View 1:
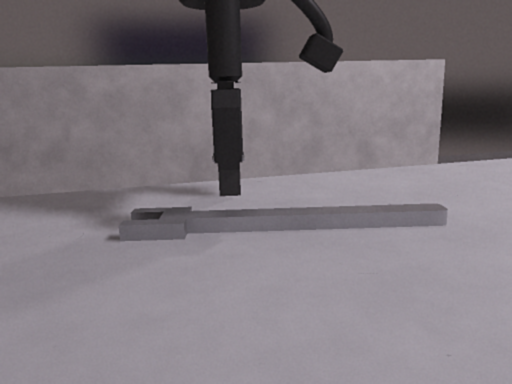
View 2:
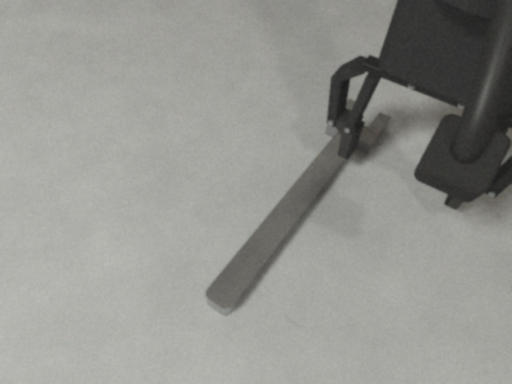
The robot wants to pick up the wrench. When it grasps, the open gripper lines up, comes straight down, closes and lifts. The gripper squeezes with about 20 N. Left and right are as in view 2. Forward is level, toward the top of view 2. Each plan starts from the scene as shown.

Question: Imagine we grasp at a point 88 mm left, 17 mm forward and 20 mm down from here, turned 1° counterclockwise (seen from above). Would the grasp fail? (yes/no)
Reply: no

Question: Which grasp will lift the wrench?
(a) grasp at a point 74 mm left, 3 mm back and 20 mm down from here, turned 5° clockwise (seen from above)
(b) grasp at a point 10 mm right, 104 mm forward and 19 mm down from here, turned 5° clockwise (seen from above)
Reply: (a)

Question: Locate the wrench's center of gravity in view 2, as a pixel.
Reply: (313, 182)

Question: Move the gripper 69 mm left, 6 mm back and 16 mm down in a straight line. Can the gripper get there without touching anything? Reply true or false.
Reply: true

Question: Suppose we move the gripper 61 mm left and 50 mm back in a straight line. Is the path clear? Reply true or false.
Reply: true

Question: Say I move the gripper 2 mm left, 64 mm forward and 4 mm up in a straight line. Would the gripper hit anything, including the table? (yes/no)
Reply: no

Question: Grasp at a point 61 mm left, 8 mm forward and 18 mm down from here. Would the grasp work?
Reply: Yes

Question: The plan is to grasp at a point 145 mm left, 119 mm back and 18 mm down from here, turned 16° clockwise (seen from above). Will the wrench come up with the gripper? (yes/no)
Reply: no

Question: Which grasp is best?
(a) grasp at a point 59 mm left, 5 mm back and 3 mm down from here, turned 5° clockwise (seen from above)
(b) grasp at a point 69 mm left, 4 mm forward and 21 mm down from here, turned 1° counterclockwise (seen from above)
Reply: (b)
